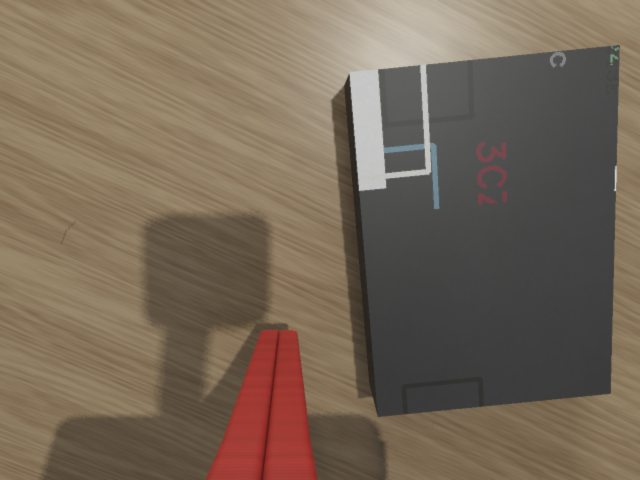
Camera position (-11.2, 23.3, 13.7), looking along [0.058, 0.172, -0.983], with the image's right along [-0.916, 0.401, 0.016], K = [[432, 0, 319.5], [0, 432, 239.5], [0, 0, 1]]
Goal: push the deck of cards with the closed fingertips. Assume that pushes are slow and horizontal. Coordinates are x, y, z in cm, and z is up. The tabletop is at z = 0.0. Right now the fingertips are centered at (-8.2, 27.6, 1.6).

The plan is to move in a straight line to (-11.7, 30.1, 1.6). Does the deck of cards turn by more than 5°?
Yes.

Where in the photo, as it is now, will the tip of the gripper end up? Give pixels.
(420, 363)

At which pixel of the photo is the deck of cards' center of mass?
(476, 238)

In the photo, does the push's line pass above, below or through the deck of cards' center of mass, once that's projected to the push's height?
Below it

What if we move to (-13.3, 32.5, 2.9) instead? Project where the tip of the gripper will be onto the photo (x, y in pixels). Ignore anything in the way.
(516, 435)
